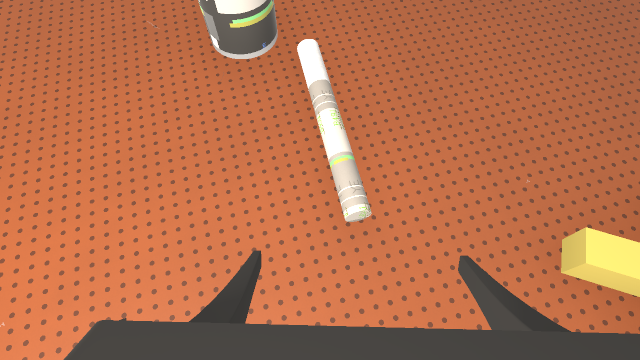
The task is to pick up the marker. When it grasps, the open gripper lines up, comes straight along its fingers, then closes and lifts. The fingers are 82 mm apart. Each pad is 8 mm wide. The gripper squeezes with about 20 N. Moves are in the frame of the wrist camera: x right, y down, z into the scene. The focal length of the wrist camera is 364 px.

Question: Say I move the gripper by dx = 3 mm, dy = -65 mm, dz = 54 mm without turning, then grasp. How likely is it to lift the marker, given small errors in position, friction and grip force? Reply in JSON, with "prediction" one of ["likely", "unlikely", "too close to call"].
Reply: {"prediction": "unlikely"}

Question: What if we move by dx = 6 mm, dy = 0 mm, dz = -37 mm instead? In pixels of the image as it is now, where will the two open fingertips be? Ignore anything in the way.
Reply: (261, 282) and (522, 289)

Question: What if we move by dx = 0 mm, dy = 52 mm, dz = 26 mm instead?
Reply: (270, 353) and (438, 357)

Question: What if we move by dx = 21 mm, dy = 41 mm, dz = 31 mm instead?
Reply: (312, 326) and (476, 330)

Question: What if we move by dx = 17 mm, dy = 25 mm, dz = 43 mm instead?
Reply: (306, 287) and (460, 291)
